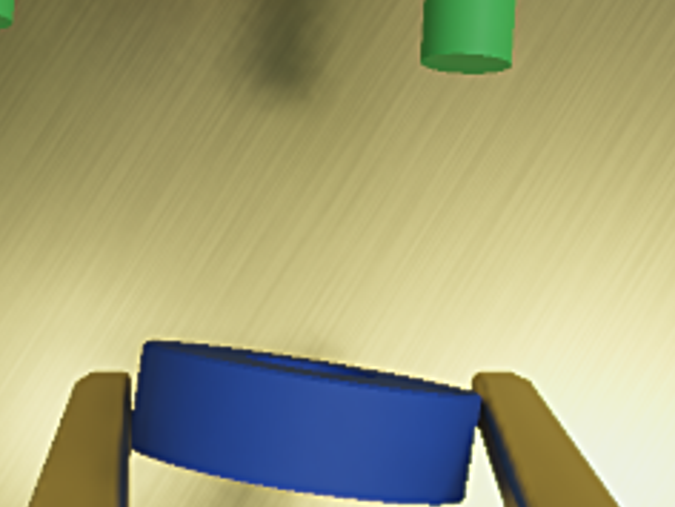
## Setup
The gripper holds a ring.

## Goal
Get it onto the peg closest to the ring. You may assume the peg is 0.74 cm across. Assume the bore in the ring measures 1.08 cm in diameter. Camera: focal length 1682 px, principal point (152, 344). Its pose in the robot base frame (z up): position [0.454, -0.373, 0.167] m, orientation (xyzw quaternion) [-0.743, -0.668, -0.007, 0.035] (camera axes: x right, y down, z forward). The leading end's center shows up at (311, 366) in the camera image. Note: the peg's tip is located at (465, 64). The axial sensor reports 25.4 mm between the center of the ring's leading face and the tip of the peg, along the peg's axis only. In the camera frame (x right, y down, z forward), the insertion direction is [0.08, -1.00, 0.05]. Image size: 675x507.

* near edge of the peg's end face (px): (468, 53)
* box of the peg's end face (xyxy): [419, 53, 511, 74]
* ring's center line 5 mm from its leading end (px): (301, 427)
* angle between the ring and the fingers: 65°
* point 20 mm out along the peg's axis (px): (448, 309)
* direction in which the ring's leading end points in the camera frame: [0.15, -0.99, -0.05]
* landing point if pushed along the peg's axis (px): (333, 57)

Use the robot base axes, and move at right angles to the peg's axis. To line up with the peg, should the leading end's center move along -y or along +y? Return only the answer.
+y

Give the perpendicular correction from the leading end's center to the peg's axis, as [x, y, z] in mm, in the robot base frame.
[1.9, 10.3, 1.9]

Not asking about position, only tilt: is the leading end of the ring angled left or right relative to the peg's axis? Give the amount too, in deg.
right, 5°

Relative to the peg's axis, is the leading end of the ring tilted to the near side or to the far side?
near side

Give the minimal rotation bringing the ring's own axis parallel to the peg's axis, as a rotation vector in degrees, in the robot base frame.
[-1, -6, 4]

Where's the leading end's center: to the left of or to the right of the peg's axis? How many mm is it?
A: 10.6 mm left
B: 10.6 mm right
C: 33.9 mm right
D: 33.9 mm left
A

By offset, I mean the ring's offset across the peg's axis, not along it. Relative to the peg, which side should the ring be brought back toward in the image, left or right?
Right
